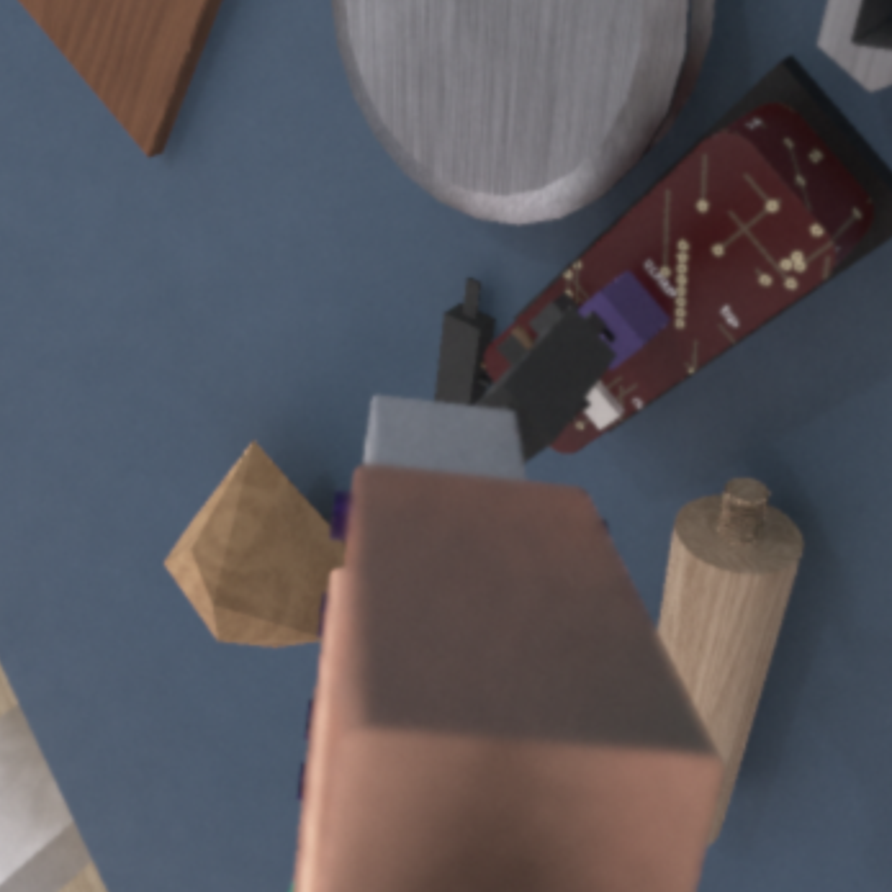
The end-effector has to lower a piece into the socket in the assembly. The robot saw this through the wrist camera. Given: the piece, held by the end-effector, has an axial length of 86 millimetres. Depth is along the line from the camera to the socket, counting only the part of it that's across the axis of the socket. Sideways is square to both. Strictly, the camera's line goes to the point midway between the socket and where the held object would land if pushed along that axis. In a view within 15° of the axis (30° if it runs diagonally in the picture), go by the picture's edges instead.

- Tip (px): [598, 319]
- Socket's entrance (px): [605, 331]
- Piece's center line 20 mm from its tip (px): [562, 364]
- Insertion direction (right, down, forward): [0.60, -0.46, 0.65]
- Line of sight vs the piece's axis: 29°
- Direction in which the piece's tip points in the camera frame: [0.45, -0.48, 0.75]
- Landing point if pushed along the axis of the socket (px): [604, 314]
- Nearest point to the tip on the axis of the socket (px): [599, 336]
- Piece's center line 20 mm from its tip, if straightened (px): [543, 362]

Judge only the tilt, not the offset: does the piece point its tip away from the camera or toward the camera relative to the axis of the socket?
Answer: Away

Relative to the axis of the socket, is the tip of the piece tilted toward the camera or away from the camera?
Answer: Away

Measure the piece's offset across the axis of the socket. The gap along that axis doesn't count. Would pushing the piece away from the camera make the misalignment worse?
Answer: No

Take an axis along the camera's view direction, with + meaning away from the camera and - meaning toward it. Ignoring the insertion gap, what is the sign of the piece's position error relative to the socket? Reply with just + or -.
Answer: -

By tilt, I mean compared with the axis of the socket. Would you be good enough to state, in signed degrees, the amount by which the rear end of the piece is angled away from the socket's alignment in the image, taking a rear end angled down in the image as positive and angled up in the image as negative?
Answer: +6°

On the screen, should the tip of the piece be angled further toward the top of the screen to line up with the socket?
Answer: No

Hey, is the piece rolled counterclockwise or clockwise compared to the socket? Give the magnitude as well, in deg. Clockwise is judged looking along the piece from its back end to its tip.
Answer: Hard to tell from this view: somewhere between 8° clockwise and 24° counterclockwise. I'd look again from closer, or from another side.
